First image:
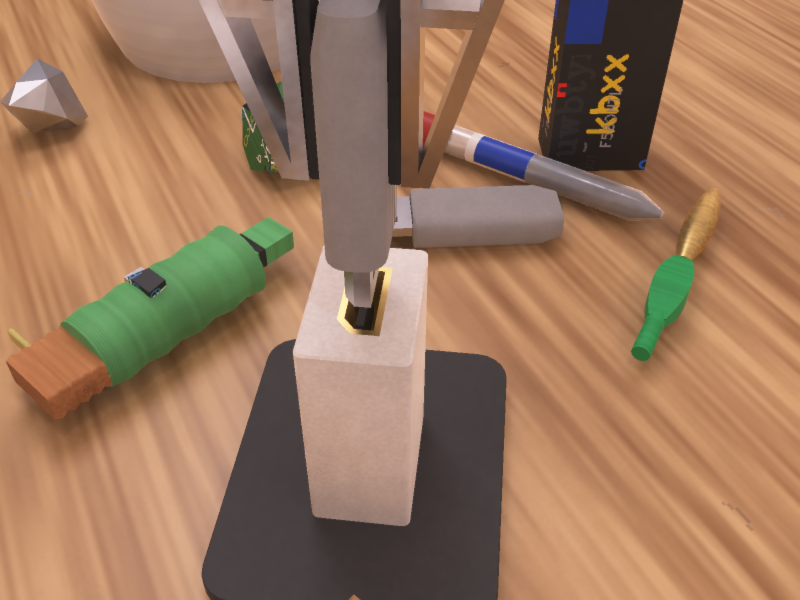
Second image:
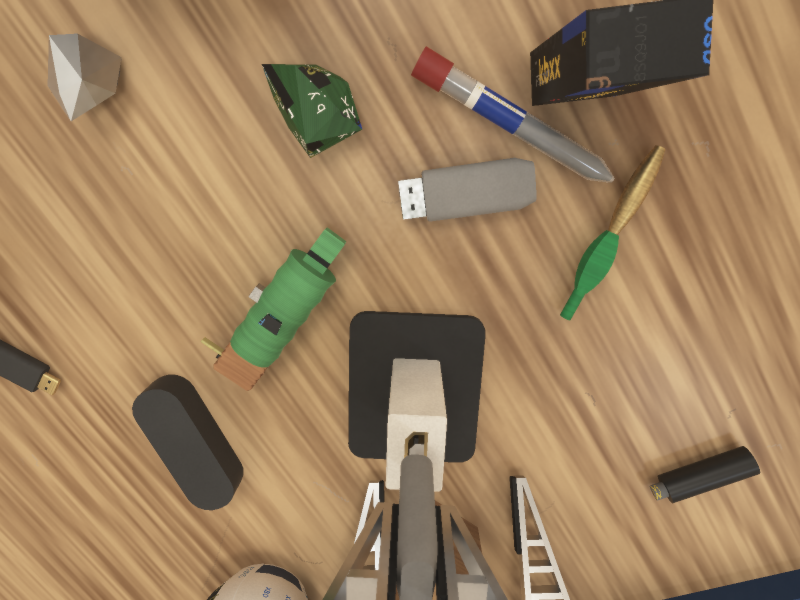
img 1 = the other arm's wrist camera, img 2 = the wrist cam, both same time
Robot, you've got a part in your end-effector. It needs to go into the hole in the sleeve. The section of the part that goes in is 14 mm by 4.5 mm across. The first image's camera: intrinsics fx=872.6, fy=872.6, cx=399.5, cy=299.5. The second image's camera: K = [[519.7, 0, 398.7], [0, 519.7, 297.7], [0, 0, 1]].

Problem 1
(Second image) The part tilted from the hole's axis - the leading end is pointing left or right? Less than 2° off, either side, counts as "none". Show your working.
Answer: Leading end at [415, 462]
30 mm back along its center line: [416, 528]
If it were straight, that would be at [416, 528]
The difference has a component of 0.0 px right
At about 3.73 px/mm, that's 0.0 / 3.73 = 0.0 mm
Its tail end leans asin(0.0 / 30) = 0° that way
Answer: none
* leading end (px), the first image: [363, 278]
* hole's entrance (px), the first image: [364, 298]
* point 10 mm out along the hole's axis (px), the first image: [362, 253]
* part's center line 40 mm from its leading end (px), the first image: [355, 57]
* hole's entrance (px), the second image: [415, 454]
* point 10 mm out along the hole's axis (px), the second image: [415, 472]
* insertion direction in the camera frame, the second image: [0.03, -0.29, 0.96]
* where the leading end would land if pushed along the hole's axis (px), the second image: [415, 454]
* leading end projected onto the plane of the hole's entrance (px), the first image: [364, 298]
